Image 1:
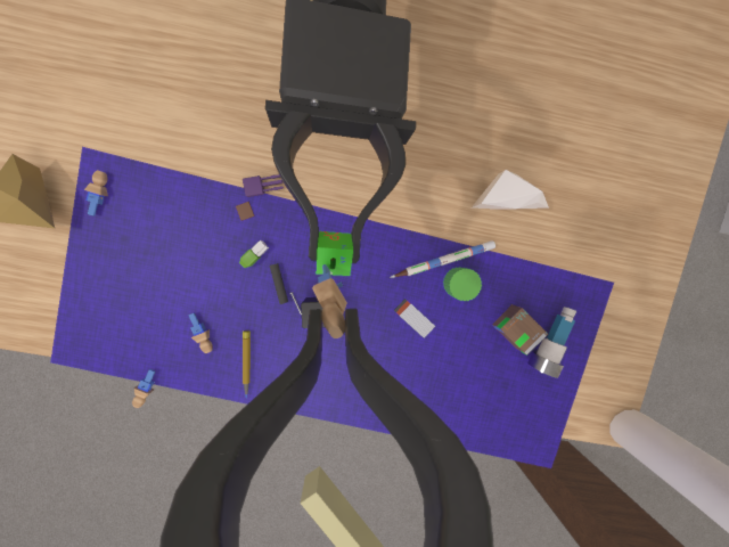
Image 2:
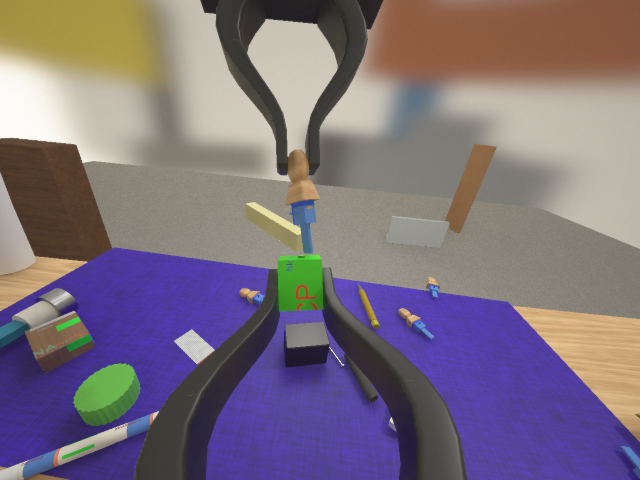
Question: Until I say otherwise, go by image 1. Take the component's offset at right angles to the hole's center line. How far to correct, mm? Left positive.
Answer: -4 mm
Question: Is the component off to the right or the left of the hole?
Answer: It's off to the left.
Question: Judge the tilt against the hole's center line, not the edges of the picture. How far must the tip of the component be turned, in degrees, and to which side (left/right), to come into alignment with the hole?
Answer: 6 degrees, right
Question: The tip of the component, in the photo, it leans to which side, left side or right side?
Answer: left
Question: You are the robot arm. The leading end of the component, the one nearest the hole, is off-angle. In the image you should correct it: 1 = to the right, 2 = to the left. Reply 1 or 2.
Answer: 1
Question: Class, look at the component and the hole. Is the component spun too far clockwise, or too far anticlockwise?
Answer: anticlockwise
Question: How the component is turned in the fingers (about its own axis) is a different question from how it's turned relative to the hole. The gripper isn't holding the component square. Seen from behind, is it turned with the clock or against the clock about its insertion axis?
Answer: It's turned against the clock.
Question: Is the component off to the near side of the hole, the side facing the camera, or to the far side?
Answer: far
